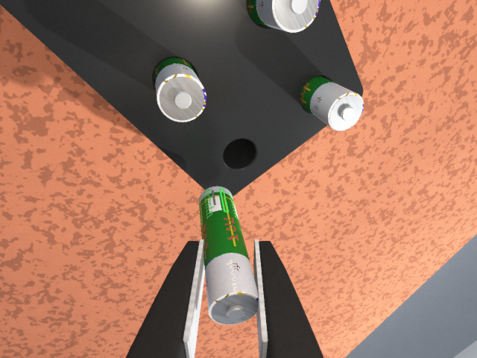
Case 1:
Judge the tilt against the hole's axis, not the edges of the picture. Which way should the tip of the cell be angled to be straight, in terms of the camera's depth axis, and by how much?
Toward the camera, 4°

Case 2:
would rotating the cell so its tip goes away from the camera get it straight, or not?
no

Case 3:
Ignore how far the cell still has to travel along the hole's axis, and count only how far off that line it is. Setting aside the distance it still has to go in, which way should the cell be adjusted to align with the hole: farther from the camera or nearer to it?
Nearer

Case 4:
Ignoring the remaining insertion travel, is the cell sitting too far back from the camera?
Yes.

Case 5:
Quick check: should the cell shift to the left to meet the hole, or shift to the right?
It should shift to the right.

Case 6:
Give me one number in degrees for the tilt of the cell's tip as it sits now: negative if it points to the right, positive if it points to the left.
-5°

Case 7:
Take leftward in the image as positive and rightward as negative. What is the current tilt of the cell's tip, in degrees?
-5°

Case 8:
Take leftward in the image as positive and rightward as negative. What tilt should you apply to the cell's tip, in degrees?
5°
